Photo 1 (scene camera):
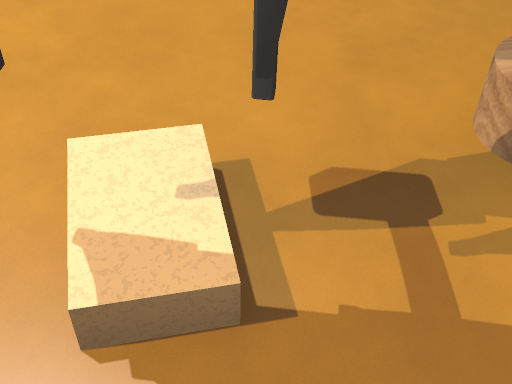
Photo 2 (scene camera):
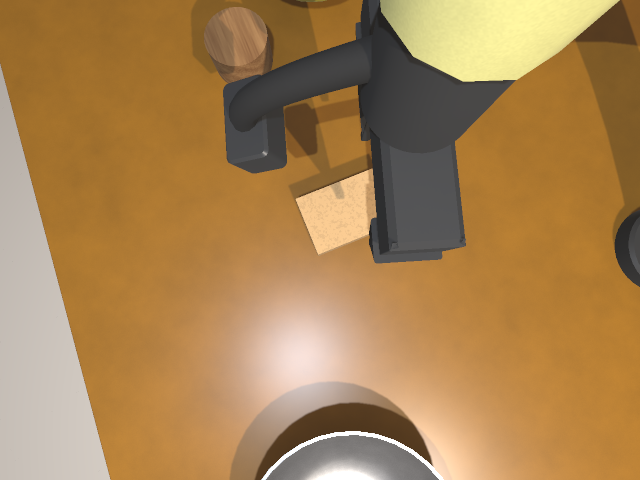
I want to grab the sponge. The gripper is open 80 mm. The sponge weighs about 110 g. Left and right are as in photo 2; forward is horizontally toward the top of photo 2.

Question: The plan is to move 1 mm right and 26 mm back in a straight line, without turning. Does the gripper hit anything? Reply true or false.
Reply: false
